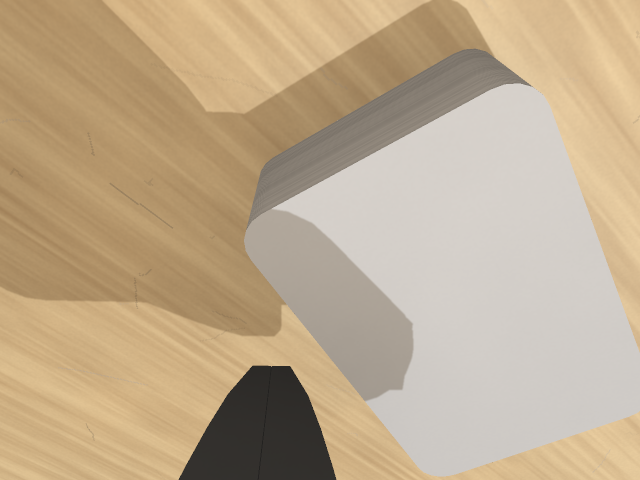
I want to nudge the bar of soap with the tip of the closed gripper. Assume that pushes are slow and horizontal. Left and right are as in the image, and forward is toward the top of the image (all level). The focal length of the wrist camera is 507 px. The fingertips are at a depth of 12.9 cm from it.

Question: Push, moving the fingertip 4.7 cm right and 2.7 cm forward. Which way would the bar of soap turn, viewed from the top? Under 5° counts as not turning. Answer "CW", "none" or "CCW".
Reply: none

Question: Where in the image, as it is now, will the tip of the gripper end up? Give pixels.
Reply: (475, 299)

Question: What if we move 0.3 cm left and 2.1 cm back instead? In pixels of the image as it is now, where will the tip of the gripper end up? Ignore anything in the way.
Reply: (263, 435)
